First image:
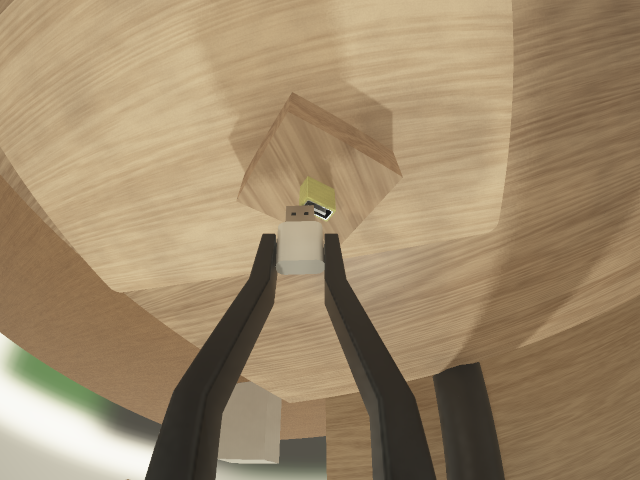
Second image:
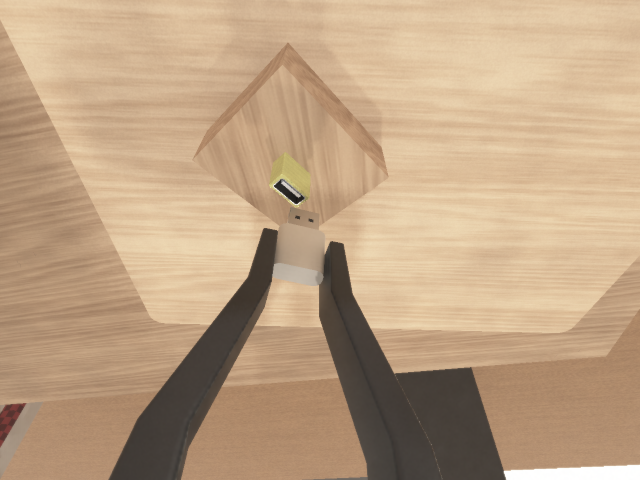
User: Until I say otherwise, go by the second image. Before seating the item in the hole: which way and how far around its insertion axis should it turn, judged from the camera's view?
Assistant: clockwise 31.8°
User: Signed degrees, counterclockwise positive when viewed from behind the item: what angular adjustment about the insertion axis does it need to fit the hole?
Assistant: -31.8
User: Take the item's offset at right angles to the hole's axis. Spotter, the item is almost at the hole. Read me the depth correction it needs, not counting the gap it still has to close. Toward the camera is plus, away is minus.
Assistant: +6.1 mm
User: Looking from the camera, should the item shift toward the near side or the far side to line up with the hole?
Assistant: Near side
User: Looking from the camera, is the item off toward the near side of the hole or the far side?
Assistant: Far side
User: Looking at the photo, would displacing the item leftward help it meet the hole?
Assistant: Yes
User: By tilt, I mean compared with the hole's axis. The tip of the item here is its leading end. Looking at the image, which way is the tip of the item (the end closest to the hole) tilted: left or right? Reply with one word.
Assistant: right
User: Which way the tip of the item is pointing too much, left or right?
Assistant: It points too much to the right.
